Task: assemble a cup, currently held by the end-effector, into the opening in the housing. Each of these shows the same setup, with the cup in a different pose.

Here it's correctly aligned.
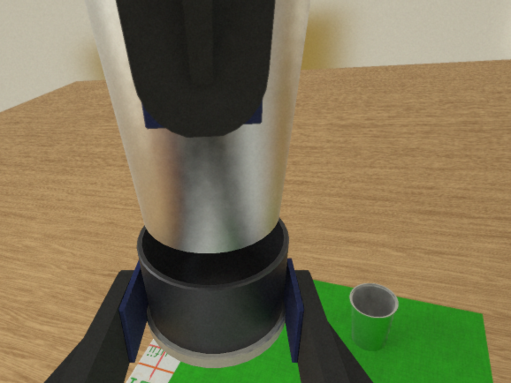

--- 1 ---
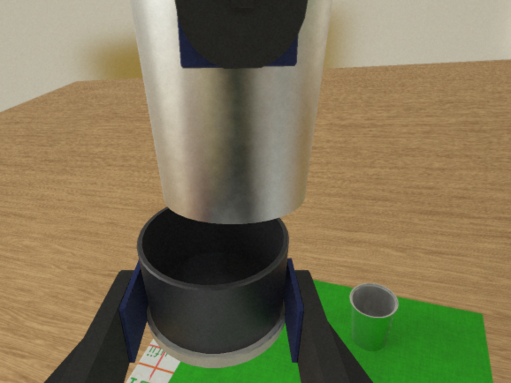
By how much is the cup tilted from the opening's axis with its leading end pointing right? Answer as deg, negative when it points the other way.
0
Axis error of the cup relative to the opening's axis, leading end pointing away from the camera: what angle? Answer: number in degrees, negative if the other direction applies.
-9
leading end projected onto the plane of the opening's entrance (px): (234, 233)

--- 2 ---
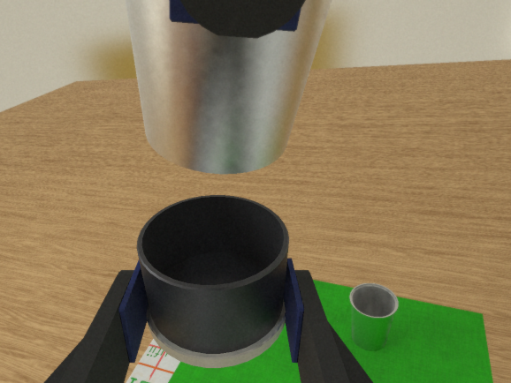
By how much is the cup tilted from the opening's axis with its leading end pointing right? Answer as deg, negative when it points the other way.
-6
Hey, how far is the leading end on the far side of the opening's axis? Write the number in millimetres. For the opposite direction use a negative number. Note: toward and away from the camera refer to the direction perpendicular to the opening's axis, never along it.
+7.9
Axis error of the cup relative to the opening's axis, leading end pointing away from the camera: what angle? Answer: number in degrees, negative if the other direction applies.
+10
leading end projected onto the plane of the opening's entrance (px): (221, 216)

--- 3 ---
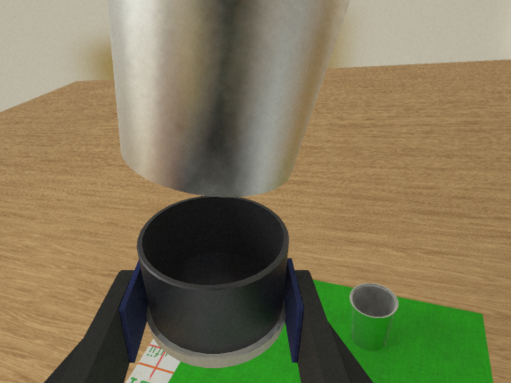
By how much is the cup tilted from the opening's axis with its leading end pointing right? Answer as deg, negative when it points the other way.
-9
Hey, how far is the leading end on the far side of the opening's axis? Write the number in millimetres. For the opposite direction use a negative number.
-8.8
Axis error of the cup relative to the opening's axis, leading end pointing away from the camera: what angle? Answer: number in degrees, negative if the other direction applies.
0
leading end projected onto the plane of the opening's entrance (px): (214, 254)

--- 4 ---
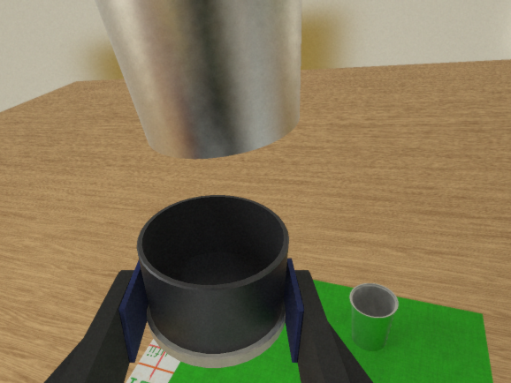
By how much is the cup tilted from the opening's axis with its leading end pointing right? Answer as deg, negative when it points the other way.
+8
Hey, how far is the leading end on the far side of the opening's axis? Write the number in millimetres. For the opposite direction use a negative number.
+2.5
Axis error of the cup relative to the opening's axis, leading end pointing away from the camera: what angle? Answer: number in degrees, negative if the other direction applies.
0
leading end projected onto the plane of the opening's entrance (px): (225, 227)

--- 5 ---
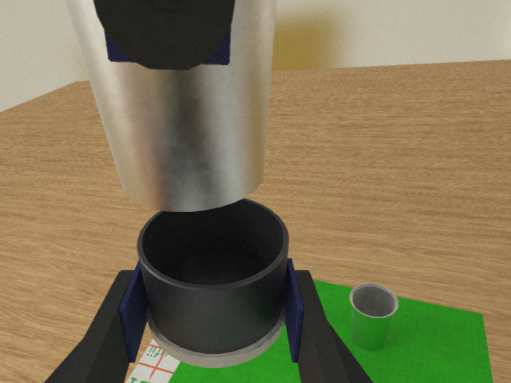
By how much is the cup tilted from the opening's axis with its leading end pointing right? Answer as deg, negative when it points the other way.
+1
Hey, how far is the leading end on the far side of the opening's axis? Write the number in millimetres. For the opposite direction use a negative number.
+2.9
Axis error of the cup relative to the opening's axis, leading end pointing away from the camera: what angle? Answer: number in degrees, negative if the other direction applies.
-2
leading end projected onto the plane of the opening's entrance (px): (198, 228)

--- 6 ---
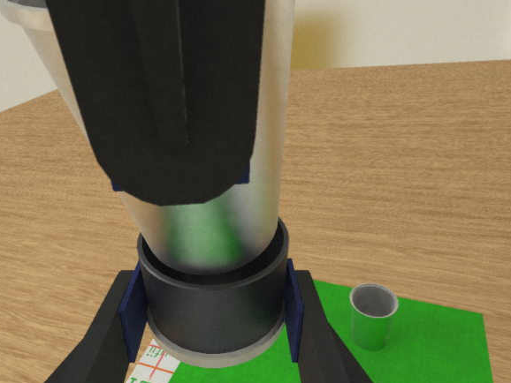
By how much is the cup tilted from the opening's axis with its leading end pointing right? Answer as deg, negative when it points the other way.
+6
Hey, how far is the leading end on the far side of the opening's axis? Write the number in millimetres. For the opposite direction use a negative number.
+0.1
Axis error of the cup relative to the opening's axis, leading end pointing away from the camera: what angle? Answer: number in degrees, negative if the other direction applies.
+13
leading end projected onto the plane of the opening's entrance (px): (212, 233)

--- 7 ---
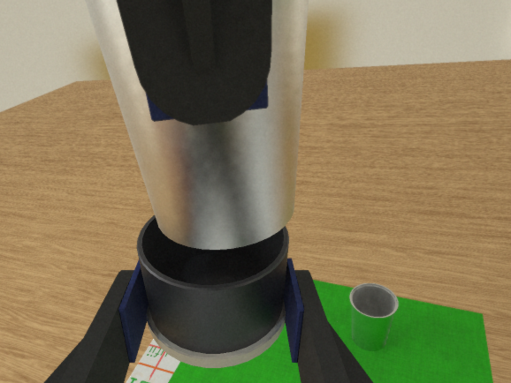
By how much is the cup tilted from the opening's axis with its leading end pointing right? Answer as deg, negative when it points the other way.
+4
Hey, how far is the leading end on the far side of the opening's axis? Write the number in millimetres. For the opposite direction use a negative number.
-0.8
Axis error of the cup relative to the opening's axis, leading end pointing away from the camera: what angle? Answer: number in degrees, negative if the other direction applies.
-2
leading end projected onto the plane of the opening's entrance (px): (226, 234)
